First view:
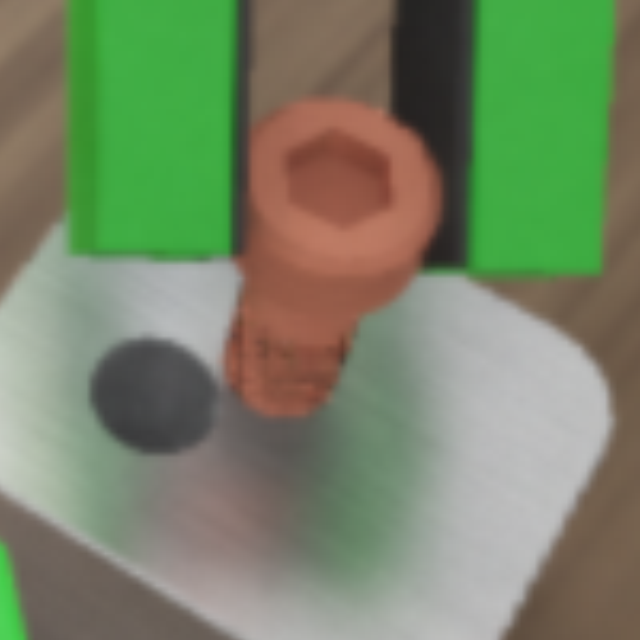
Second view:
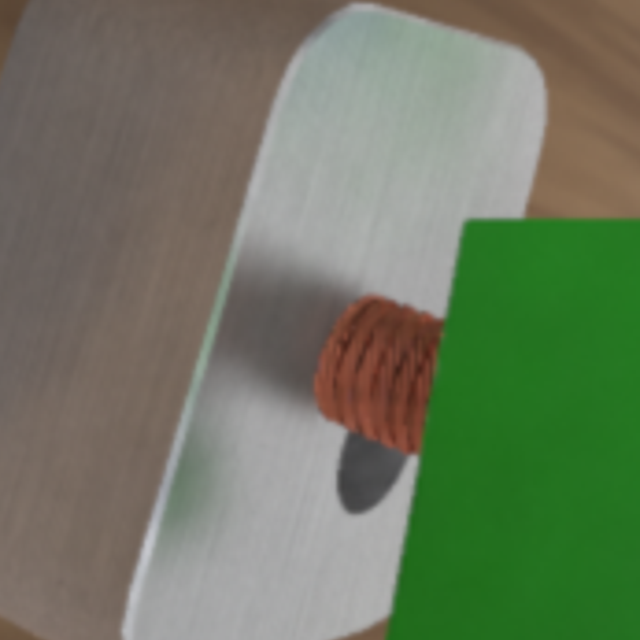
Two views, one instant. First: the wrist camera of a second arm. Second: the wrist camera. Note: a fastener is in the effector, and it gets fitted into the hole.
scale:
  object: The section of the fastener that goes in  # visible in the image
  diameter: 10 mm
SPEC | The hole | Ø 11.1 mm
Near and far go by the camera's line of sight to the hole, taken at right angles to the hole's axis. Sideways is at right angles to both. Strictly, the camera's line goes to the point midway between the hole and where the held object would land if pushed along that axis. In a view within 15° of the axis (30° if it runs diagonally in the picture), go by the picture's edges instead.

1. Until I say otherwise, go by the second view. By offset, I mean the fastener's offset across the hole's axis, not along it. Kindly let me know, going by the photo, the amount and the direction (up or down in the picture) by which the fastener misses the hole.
Up, 5.1 mm
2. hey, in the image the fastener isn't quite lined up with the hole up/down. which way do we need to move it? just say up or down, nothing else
down
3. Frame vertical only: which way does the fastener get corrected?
Toward the bottom
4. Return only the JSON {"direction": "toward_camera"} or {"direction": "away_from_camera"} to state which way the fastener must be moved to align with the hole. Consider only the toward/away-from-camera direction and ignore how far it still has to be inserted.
{"direction": "away_from_camera"}
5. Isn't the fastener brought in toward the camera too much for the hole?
Yes
